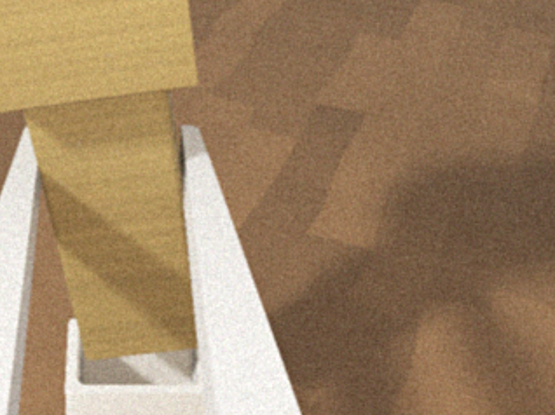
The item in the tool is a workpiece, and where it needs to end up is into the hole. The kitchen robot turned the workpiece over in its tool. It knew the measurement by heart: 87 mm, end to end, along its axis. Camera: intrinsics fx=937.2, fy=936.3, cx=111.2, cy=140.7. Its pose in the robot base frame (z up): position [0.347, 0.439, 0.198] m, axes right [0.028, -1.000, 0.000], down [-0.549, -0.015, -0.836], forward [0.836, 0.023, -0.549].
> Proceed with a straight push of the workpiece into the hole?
No. Tilt the workpiece's rear end 9 degrees right, pivoting on its bottom. Move the workpiece 1.0 mm left and 0.6 mm away from the camera. Then push it straight in.

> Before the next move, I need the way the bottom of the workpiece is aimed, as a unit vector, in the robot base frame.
[0.01, -0.16, -0.99]

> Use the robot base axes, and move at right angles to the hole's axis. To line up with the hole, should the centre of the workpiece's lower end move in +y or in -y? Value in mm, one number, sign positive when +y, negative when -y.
1.0

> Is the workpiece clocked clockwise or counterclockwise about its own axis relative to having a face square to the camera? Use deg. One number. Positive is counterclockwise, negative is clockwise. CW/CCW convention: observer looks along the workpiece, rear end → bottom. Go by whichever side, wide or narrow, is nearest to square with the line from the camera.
-6
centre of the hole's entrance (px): (138,354)
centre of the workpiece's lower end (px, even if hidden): (144,330)
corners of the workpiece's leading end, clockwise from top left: (92,313), (195,301), (200,347), (91,360)
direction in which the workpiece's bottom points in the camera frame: [0.16, 0.82, 0.54]
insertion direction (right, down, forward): [0.00, 0.84, 0.55]
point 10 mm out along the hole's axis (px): (139,316)
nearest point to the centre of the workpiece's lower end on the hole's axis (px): (139,327)
